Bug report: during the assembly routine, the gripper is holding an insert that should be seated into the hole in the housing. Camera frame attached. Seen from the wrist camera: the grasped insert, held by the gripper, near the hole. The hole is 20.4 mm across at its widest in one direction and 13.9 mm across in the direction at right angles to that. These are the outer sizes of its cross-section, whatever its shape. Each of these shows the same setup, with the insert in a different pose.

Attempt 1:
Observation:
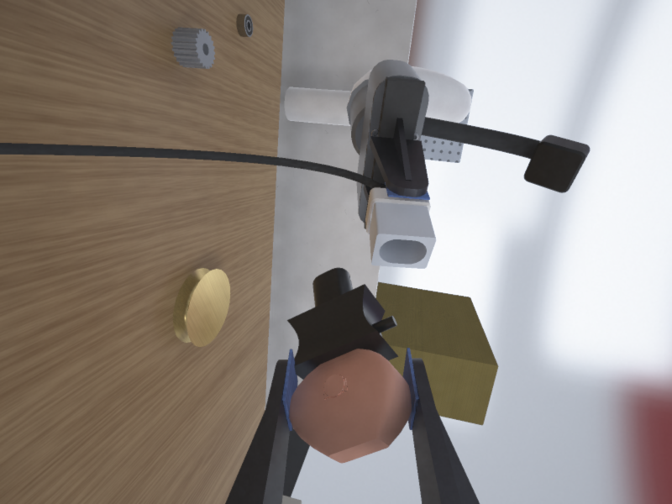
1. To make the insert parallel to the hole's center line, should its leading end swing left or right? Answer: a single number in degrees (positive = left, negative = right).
-9

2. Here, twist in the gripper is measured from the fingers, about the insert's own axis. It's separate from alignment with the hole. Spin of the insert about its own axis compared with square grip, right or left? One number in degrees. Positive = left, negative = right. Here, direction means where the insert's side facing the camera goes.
27

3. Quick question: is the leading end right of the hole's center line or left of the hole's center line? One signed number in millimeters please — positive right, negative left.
-32.3

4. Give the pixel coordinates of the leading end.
(331, 279)

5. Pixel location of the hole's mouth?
(402, 252)

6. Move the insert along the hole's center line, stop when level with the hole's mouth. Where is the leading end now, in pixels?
(331, 276)

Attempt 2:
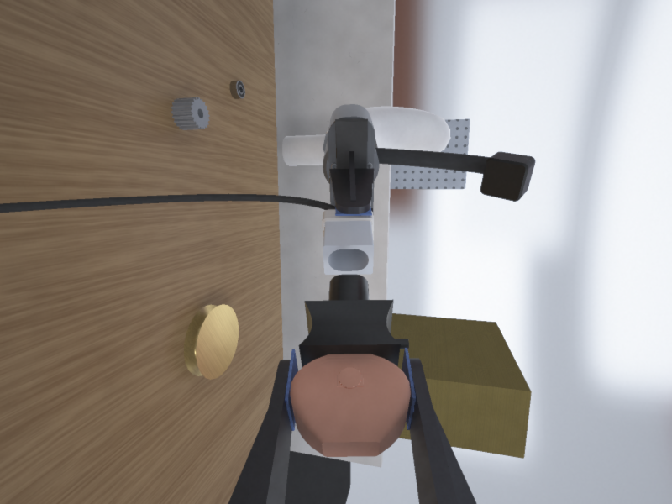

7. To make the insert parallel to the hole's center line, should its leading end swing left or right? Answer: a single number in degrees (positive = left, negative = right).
0

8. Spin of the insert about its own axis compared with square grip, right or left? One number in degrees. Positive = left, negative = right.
0

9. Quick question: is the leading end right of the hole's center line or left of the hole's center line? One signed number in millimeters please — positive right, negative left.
0.0

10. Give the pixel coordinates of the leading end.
(348, 283)

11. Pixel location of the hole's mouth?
(348, 260)

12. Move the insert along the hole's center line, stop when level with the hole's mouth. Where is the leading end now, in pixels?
(348, 260)

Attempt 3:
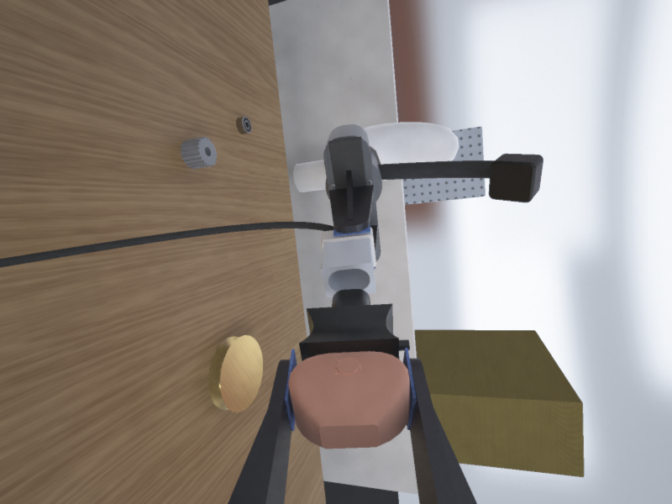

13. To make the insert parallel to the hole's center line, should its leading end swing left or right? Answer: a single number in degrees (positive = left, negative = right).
1

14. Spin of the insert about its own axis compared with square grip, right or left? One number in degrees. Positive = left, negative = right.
4

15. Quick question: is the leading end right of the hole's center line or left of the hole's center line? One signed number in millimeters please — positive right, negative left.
0.9

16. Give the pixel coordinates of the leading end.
(351, 298)

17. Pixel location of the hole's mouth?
(349, 280)

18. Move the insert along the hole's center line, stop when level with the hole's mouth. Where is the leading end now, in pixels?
(351, 289)

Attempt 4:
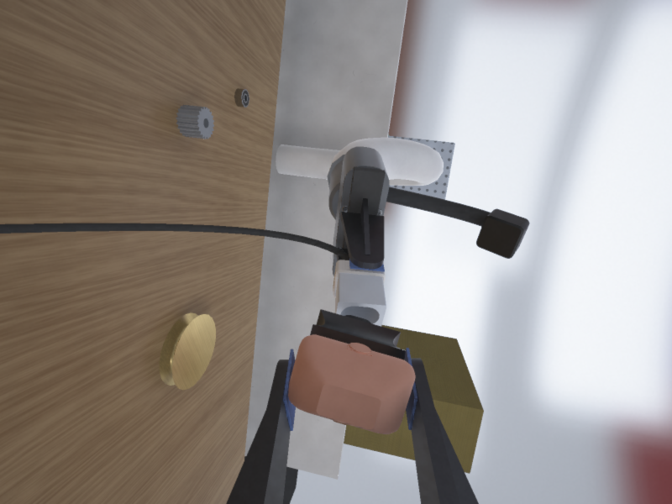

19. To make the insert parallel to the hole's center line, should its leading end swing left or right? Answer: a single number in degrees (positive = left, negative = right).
2

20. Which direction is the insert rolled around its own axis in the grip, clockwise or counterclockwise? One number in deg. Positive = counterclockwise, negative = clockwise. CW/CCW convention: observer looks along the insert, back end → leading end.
-16

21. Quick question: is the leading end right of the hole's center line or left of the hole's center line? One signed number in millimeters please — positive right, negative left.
-2.5

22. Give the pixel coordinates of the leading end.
(355, 327)

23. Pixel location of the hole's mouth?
(360, 316)

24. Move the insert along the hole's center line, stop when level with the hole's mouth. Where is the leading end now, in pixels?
(355, 310)

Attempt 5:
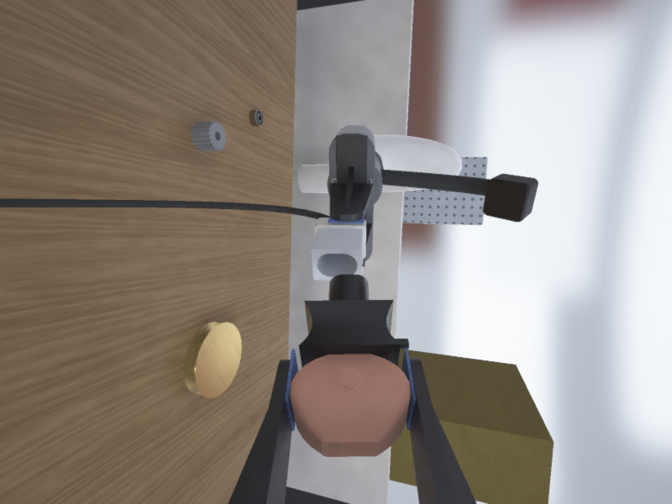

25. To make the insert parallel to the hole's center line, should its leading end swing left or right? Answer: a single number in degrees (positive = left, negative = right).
-4

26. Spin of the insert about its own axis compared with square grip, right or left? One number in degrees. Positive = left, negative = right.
0

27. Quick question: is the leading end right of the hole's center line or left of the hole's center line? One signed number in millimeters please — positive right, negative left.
6.6

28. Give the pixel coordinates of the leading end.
(348, 283)

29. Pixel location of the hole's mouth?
(337, 265)

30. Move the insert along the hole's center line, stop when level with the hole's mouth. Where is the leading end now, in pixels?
(350, 265)

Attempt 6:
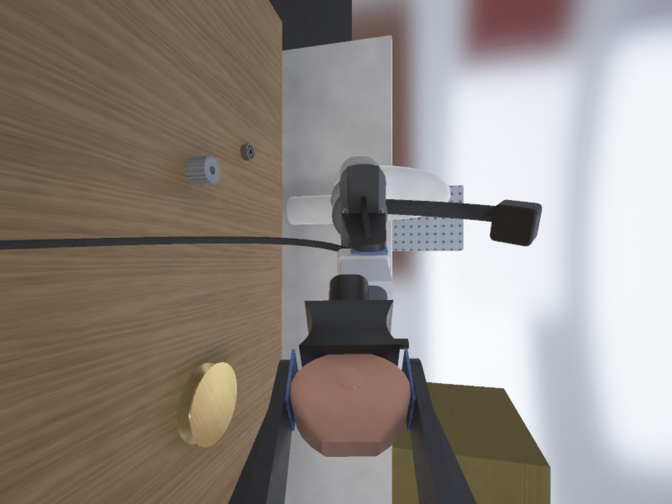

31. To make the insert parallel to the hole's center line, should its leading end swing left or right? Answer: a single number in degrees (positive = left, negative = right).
1

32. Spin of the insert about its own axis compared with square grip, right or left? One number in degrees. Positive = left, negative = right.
0

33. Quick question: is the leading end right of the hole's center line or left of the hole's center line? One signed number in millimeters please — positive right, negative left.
-7.7

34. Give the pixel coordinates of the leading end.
(348, 283)

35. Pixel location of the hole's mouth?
(366, 297)

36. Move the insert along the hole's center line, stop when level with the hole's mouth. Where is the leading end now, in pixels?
(348, 281)

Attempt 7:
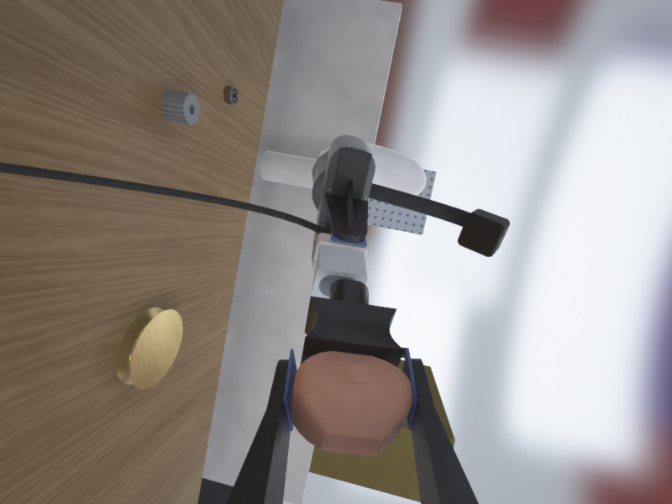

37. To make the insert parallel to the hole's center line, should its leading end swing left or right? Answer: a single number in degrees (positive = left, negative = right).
1

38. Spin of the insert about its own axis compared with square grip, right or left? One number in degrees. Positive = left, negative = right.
-12

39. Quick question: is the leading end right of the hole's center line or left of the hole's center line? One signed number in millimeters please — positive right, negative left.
4.8

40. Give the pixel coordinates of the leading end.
(349, 288)

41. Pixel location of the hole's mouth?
(339, 287)

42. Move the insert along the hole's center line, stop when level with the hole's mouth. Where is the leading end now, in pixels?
(348, 278)

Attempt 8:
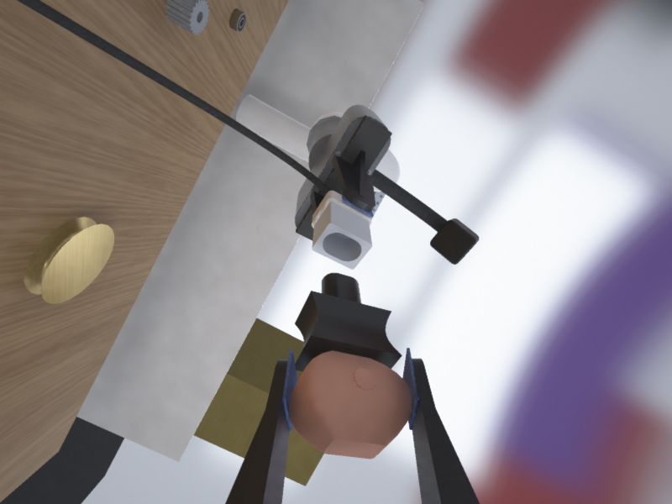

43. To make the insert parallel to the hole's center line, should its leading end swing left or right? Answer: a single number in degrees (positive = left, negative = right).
-3

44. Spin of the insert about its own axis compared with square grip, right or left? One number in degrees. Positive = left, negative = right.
-24

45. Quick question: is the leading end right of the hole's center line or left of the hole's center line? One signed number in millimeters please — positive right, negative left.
-1.2

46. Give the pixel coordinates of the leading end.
(340, 283)

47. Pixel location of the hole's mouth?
(342, 247)

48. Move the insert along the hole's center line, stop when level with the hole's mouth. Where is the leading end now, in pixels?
(339, 258)
